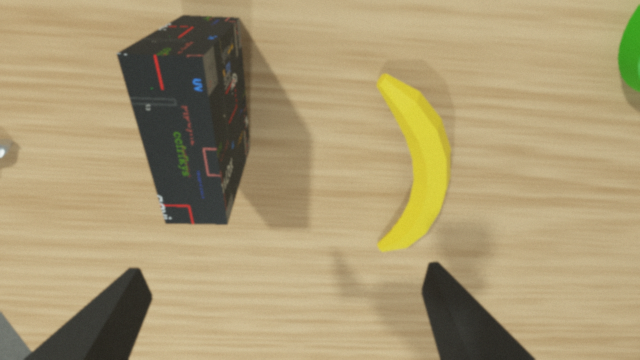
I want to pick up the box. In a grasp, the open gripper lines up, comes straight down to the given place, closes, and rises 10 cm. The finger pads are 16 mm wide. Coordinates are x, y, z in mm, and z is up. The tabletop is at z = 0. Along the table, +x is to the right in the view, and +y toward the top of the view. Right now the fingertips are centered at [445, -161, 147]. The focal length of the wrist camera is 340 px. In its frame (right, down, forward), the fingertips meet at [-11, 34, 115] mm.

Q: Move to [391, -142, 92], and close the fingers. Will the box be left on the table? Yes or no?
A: Yes
